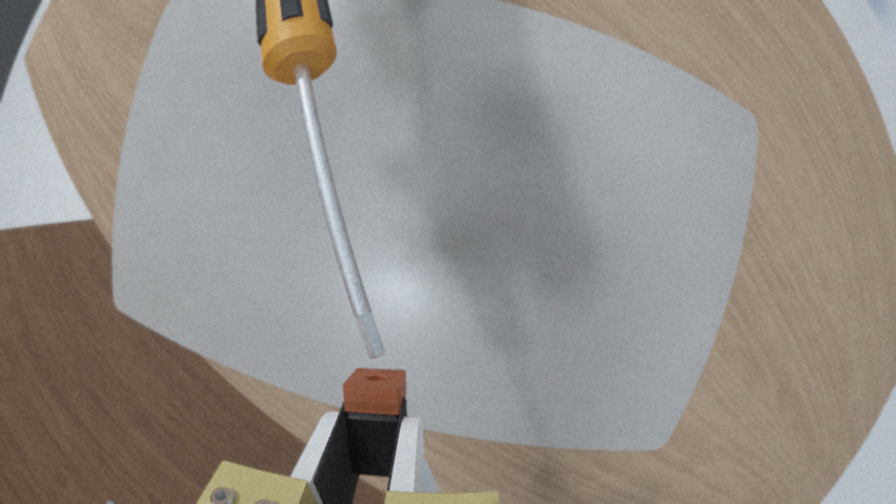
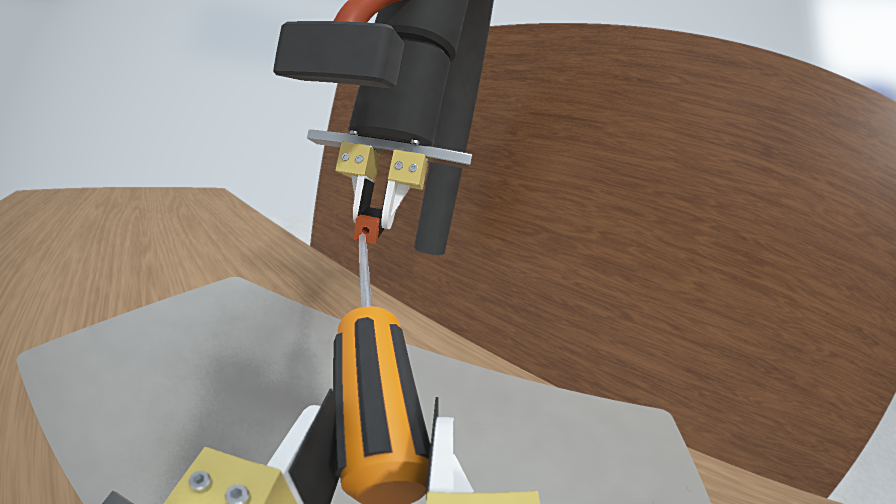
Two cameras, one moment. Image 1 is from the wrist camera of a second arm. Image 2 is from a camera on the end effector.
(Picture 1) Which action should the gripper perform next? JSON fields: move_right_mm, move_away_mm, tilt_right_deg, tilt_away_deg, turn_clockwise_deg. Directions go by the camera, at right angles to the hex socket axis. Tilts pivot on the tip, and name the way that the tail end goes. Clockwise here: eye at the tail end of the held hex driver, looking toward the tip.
{"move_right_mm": -0.6, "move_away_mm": -1.8, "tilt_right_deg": 17, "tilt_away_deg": -5, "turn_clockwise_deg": 7}
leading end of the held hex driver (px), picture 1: [377, 355]
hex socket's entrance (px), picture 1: [375, 377]
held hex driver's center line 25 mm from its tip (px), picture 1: [343, 249]
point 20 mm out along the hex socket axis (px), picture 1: [373, 288]
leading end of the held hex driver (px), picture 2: [362, 237]
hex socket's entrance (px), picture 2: [365, 230]
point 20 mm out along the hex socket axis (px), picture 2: [354, 244]
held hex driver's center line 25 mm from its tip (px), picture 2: [363, 258]
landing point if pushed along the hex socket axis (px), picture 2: [364, 234]
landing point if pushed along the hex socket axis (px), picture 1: [378, 374]
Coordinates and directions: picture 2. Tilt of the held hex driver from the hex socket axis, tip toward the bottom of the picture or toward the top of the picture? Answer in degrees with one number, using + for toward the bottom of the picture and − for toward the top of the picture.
-4
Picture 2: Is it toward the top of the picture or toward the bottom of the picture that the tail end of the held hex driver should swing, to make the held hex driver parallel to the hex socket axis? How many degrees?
up, 4°
